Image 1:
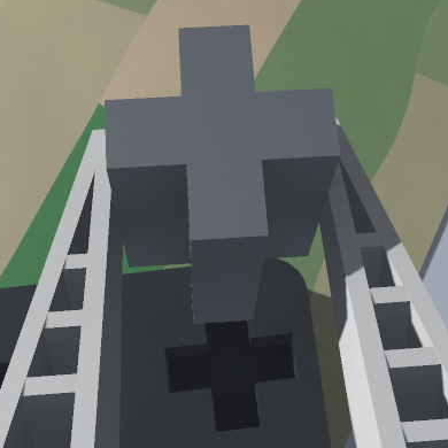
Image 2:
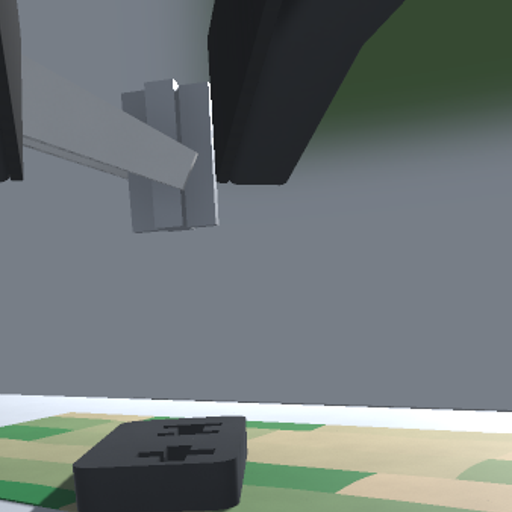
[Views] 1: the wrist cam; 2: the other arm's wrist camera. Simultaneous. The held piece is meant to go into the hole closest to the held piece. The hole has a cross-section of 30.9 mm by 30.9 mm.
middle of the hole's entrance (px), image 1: x=231, y=362
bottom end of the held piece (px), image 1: x=217, y=234
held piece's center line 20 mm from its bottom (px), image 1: x=218, y=192
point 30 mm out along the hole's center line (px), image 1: x=229, y=335
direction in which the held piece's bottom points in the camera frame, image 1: [-0.03, 0.40, 0.92]
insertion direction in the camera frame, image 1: [0.01, 0.39, 0.92]
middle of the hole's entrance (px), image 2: x=175, y=453
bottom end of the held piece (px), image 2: x=175, y=228
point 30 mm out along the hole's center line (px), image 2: x=169, y=375
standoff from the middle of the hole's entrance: 81.7 mm
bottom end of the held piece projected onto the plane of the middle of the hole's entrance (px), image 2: x=190, y=452
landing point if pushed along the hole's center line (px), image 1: x=225, y=337

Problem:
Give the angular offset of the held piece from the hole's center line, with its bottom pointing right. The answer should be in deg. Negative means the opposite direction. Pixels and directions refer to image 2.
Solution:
0

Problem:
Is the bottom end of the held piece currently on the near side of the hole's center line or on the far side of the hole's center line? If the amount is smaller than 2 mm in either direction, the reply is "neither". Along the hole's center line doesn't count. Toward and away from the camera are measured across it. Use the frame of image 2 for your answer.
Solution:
neither

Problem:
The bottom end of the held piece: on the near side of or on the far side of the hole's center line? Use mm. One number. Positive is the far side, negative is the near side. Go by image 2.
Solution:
-0.2

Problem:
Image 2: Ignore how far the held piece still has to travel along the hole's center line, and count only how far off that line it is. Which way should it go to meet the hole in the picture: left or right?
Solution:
Left

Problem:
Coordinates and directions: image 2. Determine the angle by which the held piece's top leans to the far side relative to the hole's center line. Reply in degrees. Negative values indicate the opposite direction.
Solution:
-2

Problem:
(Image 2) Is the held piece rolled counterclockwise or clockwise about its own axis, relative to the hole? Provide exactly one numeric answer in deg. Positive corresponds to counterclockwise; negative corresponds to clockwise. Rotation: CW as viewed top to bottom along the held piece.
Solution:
-2
